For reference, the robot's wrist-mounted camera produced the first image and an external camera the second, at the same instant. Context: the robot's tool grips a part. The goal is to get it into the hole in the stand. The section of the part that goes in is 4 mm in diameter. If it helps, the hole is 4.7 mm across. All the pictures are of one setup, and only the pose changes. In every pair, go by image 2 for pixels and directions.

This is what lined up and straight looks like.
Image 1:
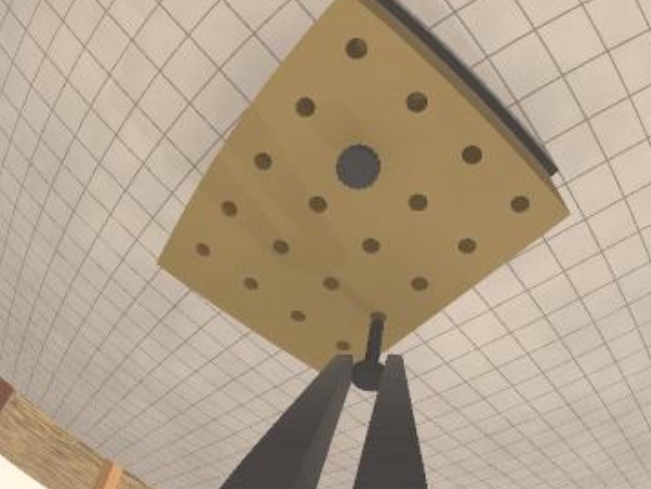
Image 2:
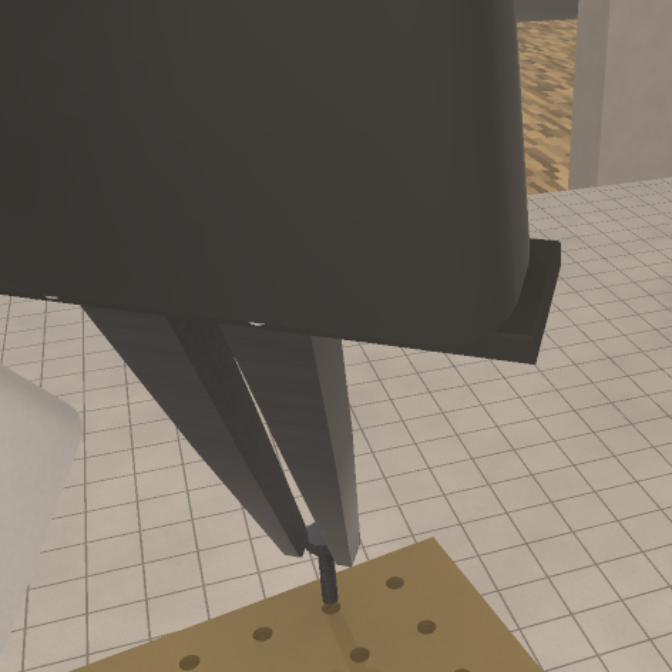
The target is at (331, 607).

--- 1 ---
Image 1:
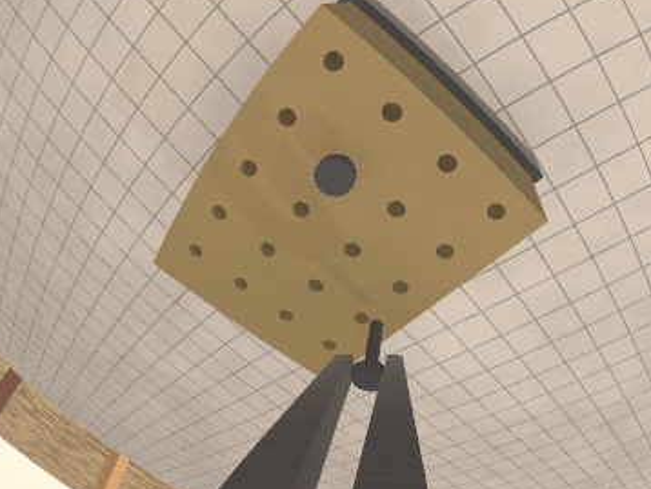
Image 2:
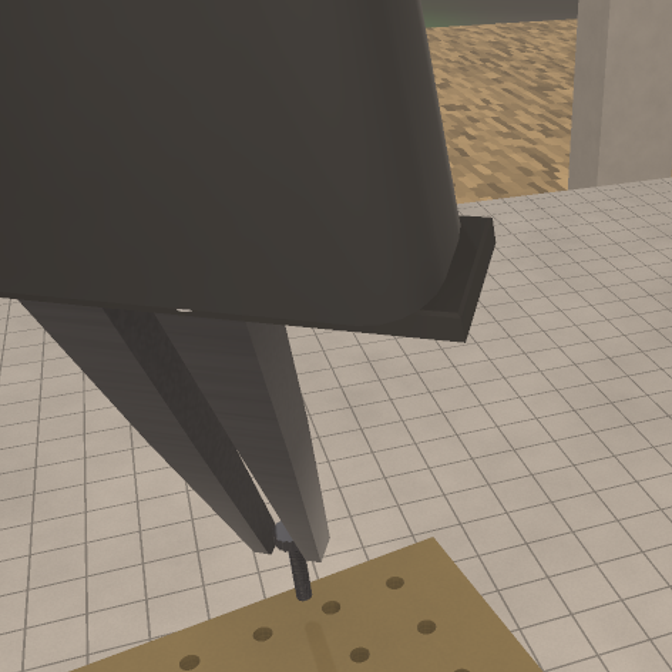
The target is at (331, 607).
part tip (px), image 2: (304, 595)
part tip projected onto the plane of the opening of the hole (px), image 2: (306, 610)
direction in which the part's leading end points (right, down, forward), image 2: [0.04, 0.87, 0.49]

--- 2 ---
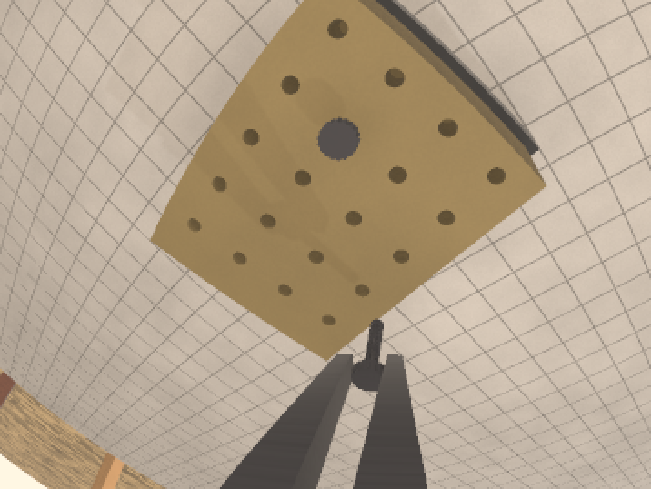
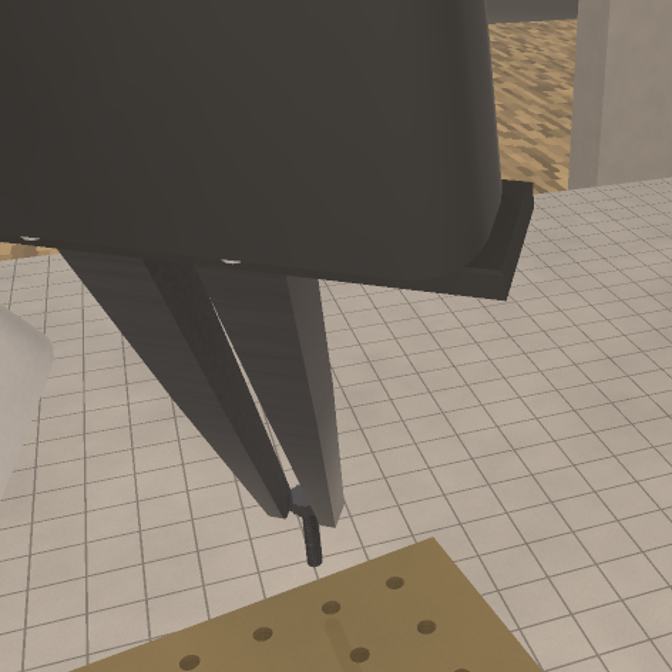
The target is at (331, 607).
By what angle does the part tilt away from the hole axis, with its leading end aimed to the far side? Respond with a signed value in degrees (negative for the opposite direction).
0
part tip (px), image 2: (315, 562)
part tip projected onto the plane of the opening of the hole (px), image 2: (318, 591)
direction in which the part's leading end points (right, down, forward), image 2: [-0.01, 0.87, 0.49]

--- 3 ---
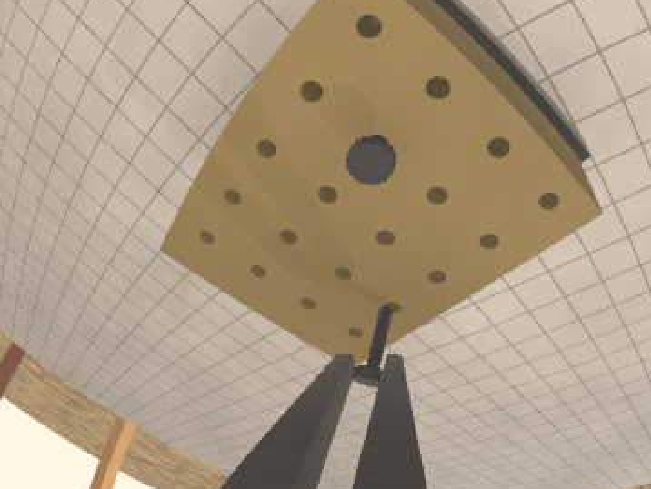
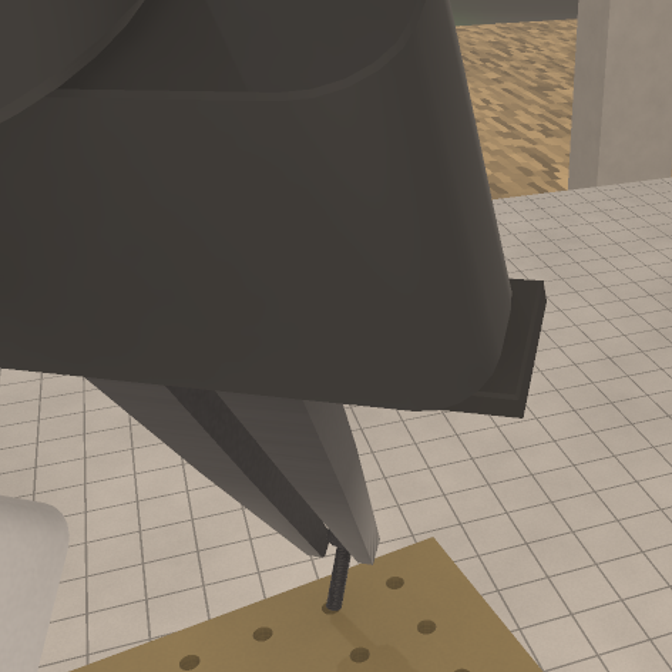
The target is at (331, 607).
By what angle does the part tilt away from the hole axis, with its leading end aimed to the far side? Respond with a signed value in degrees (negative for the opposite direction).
-13
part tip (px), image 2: (333, 606)
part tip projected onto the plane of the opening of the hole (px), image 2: (334, 612)
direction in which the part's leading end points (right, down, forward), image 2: [-0.20, 0.95, 0.24]

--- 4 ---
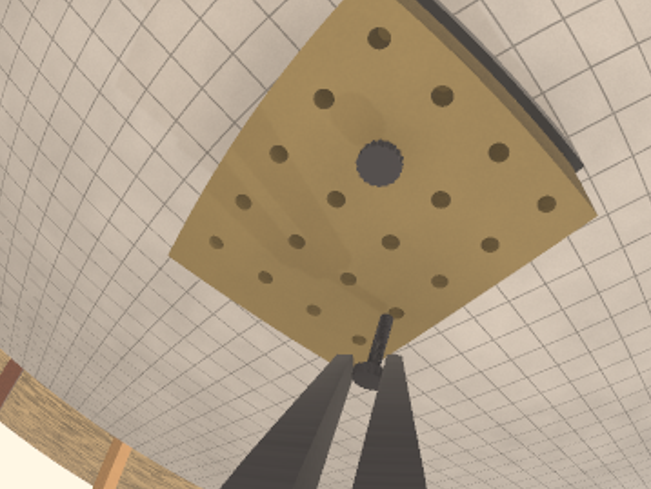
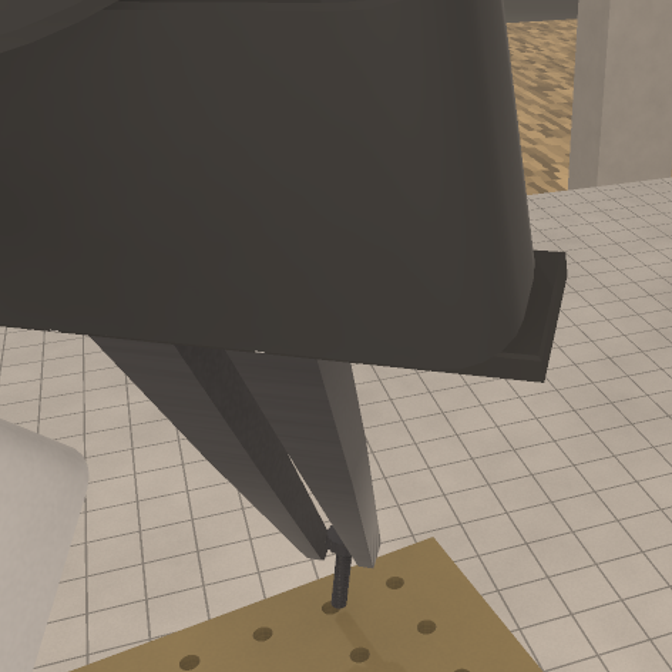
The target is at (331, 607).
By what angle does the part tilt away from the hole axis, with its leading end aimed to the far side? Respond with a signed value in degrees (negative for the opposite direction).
-3
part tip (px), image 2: (338, 603)
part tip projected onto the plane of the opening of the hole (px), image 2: (339, 610)
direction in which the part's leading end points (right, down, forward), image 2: [-0.15, 0.90, 0.41]
